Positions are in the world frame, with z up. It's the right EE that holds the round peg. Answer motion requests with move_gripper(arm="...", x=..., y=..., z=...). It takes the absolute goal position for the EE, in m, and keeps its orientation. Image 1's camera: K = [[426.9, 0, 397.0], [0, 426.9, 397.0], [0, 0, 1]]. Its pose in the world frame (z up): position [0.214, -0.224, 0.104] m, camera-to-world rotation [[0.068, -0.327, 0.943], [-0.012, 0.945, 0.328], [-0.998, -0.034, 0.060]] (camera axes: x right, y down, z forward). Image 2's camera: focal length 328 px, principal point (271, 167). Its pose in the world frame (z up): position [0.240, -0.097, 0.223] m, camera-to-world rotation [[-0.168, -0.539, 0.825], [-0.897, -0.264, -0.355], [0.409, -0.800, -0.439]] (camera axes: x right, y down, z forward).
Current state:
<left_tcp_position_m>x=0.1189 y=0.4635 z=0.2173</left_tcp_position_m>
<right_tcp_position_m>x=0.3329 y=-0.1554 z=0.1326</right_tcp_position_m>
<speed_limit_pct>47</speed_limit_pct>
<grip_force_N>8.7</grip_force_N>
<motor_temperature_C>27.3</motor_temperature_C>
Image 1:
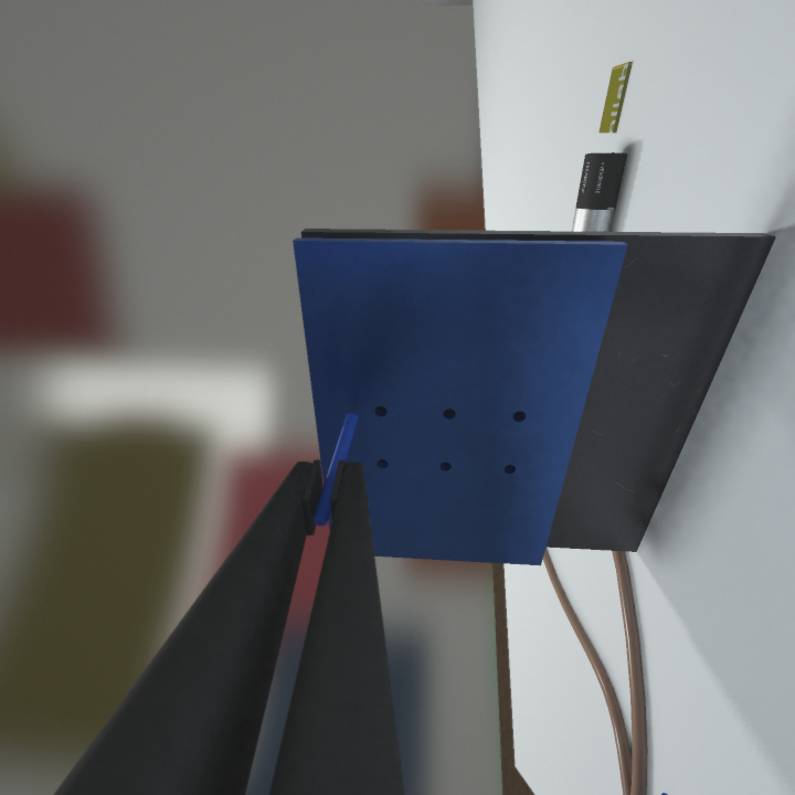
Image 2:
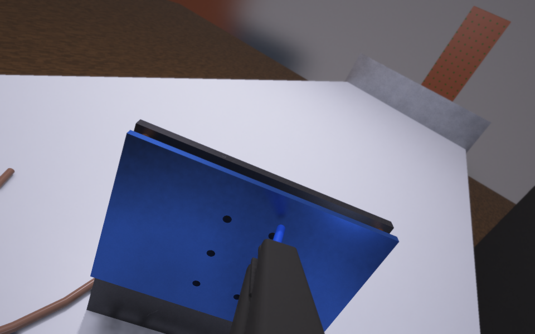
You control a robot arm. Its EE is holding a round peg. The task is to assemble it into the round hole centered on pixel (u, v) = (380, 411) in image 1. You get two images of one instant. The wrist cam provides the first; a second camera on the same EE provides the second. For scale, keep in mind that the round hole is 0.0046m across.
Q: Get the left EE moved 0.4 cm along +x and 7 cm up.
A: move_gripper(arm="left", x=0.1229, y=0.4635, z=0.2873)
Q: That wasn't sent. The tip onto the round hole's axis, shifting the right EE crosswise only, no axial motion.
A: move_gripper(arm="right", x=0.3330, y=-0.1552, z=0.1227)
